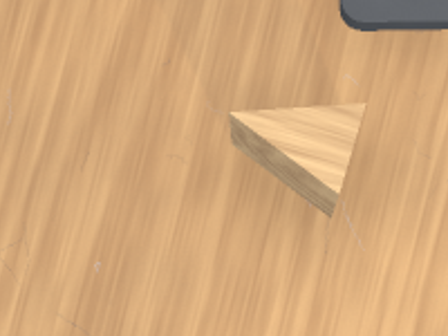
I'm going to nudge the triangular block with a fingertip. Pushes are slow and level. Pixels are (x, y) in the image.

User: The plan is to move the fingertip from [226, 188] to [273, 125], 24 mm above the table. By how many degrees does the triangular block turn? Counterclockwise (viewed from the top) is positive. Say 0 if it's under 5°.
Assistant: -33
